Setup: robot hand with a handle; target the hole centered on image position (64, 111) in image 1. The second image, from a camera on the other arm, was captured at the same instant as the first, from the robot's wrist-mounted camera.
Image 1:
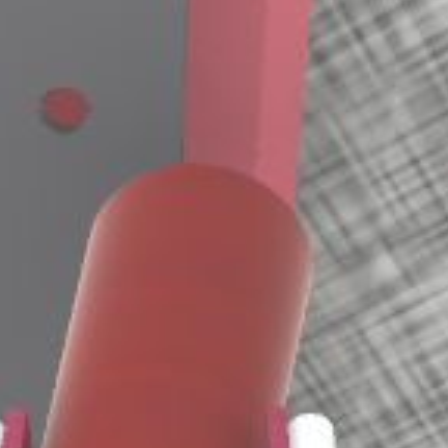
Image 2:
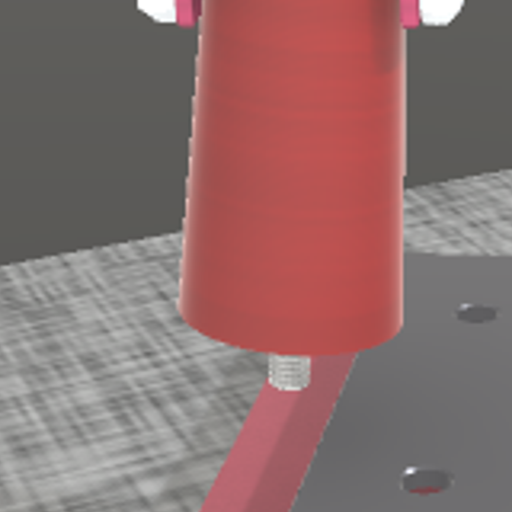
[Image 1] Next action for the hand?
Tilt the handle's tail end 6.5 deg to the right and 3.6 deg nearer to the camera, pivoting on its tip. Shift the handle 0.023 m to the left and 0.011 m nearer to the camera. Then push it straight in.
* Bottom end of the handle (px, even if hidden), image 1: (209, 220)
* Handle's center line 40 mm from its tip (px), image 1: (171, 394)
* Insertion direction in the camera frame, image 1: [-0.03, -0.50, 0.86]
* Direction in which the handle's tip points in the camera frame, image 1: [0.09, -0.54, 0.83]
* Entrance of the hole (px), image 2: (426, 479)
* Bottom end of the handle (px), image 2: (289, 382)
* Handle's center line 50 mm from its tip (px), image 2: (303, 33)
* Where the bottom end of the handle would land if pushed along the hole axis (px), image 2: (294, 431)
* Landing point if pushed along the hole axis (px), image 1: (209, 195)
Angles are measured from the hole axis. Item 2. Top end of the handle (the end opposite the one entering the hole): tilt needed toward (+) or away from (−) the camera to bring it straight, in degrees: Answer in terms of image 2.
1.6°
